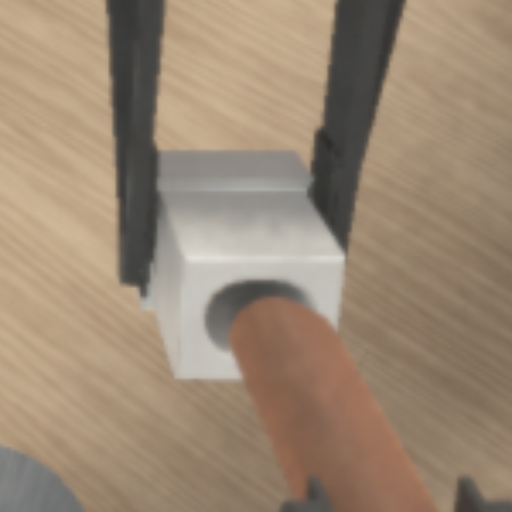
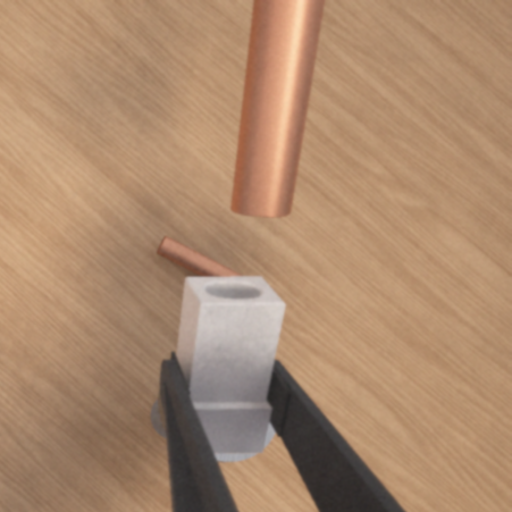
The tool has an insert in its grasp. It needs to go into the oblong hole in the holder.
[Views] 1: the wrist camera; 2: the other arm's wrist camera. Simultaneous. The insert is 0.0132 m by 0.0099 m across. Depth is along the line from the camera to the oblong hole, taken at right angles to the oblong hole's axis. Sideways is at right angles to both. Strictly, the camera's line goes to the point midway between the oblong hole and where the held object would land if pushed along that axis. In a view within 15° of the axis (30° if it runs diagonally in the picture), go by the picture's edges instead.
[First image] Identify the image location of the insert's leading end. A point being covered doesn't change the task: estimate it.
x=282, y=340
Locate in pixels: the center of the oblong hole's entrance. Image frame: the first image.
x=259, y=320
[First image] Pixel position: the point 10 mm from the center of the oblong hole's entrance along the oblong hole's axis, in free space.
x=272, y=349
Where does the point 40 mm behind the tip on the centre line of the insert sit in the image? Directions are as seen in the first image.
x=363, y=502
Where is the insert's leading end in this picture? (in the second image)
x=260, y=211
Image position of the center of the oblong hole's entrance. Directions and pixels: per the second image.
x=233, y=289
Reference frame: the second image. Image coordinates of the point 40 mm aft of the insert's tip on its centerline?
x=287, y=10
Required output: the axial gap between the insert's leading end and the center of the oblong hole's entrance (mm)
21.9 mm
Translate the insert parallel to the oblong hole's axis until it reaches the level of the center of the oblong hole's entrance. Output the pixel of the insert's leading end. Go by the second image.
x=245, y=298
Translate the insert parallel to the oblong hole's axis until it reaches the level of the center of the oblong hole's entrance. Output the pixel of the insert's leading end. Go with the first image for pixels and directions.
x=253, y=277
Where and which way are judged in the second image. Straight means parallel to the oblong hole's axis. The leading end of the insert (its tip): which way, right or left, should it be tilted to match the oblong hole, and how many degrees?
Left, 2°
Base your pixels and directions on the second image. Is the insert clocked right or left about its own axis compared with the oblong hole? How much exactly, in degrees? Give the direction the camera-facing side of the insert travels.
Left, 25°
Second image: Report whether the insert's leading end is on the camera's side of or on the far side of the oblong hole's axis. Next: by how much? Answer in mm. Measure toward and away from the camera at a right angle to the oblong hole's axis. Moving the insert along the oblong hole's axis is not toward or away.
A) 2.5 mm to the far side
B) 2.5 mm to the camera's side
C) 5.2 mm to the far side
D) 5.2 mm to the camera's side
D
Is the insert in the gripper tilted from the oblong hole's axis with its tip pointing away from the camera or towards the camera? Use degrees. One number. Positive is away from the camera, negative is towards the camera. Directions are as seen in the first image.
-2
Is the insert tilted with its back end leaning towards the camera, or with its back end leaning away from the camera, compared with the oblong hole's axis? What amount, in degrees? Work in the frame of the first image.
Away, 2°
